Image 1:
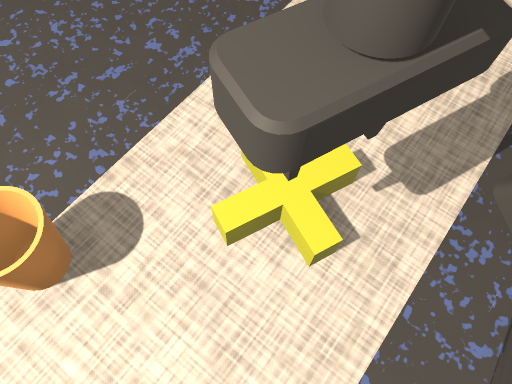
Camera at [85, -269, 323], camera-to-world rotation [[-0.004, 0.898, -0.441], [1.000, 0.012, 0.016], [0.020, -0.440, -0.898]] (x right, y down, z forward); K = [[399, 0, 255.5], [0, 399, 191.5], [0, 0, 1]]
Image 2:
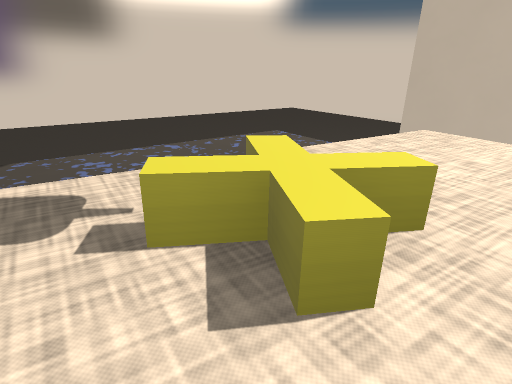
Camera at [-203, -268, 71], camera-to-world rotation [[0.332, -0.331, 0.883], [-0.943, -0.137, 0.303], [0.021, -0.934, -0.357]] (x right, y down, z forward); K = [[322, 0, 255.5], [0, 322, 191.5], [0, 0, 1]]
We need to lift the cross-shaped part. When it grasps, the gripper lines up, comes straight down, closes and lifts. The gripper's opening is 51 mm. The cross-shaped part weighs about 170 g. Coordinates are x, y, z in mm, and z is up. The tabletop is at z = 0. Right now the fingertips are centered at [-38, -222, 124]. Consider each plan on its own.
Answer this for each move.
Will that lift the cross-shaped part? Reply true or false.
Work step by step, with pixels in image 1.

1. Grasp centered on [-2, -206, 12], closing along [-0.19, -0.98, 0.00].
Open fingertips: [296, 260] and [359, 272]
Their height above the table: 12 mm
Way in: clear.
The fingers overlap it by 21 mm from their tips.
They only catch its edge, so the first finger pushes it aside.
Answer: false

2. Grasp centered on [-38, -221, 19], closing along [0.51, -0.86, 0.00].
Open fingertips: [281, 236] and [333, 207]
Their height above the table: 19 mm
Way in: clear.
The fingers overlap it by 14 mm from their tips.
Width at the pads: 25 mm
Once gripped, the pads press on it head-on.
Weight: about 170 g
Center of mass: [286, 193], 31 mm horizontally from the middle of where it's gripped
The pads can hold that.
Answer: true

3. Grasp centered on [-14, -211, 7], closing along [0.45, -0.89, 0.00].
Open fingertips: [292, 266] and [345, 240]
Their height above the table: 7 mm
Way in: clear.
The fingers overlap it by 26 mm from their tips.
Width at the pads: 25 mm
Once gripped, the pads press on it head-on.
Weight: about 170 g
Center of mass: [286, 193], 56 mm horizontally from the middle of where it's gripped
The pads can hold that.
Answer: true

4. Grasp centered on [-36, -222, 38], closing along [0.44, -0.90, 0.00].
Open fingertips: [280, 227] and [337, 201]
Their height above the table: 38 mm
Way in: clear.
Between the pads: nothing. They close 6 mm short of it.
Answer: false

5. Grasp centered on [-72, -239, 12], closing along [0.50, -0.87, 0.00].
Open fingertips: [259, 200] and [308, 175]
Their height above the table: 12 mm
Way in: a finger hits the cross-shaped part at [256, 194].
Answer: false

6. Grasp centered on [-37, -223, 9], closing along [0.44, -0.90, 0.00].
Open fingertips: [277, 238] and [330, 213]
Their height above the table: 9 mm
Way in: clear.
The fingers overlap it by 23 mm from their tips.
Width at the pads: 25 mm
Once gripped, the pads press on it head-on.
Weight: about 170 g
Center of mass: [286, 193], 30 mm horizontally from the middle of where it's gripped
The pads can hold that.
Answer: true

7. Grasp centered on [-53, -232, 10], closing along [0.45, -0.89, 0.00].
Open fingertips: [266, 220] and [317, 196]
Their height above the table: 10 mm
Way in: a finger hits the cross-shaped part at [325, 180].
Answer: false
